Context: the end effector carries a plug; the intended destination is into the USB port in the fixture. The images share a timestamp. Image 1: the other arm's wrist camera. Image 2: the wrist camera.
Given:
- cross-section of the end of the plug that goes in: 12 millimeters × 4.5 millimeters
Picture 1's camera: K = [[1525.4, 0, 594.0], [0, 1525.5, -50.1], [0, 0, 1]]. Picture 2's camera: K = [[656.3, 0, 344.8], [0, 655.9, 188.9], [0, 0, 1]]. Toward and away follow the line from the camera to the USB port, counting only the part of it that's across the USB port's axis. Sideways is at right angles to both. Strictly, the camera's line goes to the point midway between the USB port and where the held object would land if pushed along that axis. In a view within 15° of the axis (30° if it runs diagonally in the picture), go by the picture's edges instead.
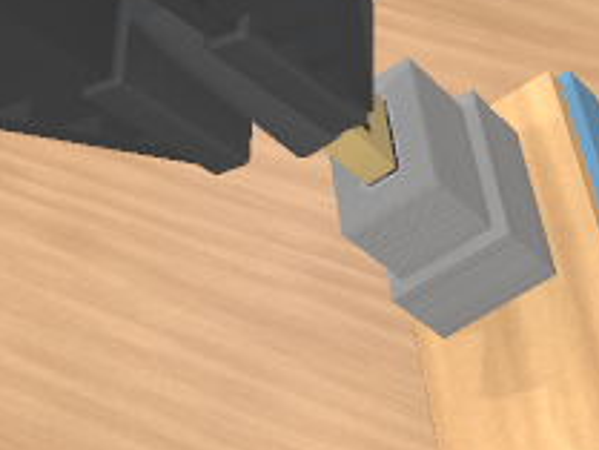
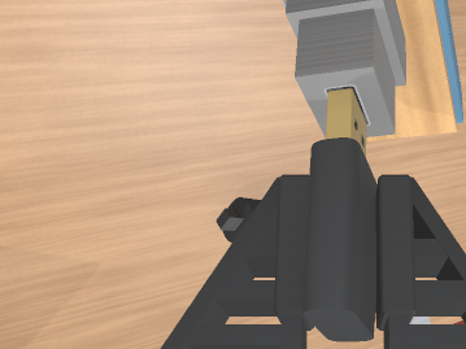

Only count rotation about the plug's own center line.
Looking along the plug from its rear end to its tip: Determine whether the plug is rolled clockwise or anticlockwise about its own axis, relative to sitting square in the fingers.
Anticlockwise

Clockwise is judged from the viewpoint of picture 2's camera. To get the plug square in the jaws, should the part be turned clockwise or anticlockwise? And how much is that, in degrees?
Clockwise, 14 degrees
